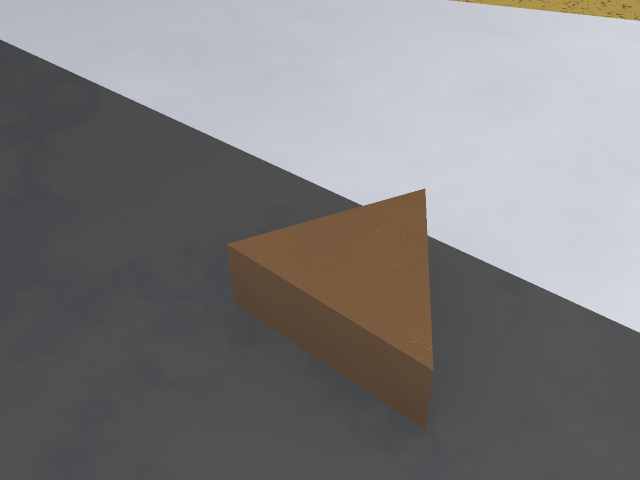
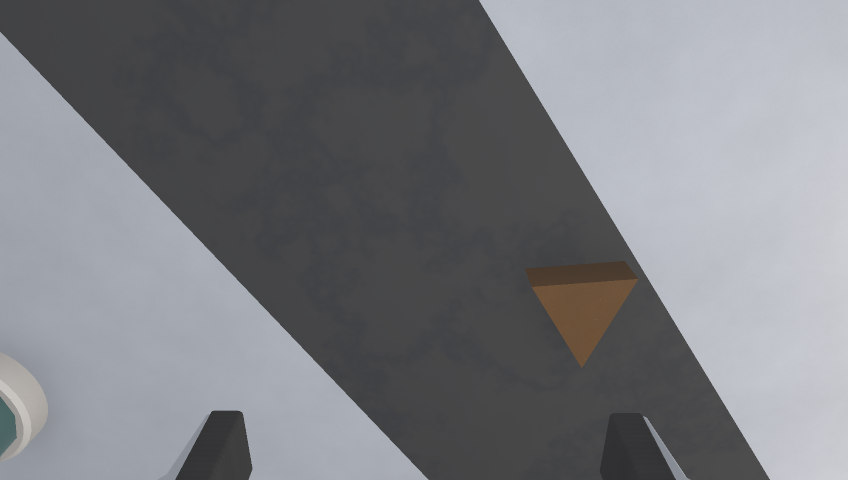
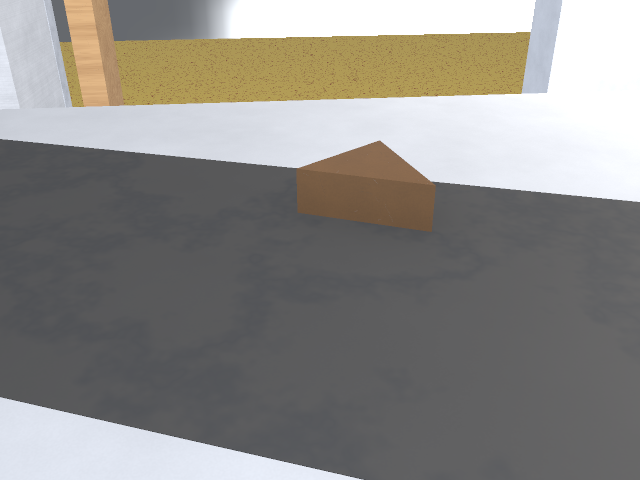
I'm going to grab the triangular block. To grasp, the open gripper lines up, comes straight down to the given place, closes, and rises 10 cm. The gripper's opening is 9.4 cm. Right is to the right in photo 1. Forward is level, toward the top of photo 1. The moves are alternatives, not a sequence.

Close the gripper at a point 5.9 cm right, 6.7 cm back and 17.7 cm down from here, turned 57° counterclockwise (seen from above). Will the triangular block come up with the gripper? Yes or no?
No

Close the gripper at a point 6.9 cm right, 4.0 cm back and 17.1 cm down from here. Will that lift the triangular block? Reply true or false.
false

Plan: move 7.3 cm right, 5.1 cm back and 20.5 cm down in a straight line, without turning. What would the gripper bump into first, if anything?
The triangular block

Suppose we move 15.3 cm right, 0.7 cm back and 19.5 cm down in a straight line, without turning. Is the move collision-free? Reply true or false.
false

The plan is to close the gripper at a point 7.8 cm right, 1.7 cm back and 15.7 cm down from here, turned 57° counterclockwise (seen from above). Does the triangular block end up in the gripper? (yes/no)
no

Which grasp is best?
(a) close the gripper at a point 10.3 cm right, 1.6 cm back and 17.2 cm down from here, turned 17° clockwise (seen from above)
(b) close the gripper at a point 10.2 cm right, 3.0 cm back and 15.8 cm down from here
(a)
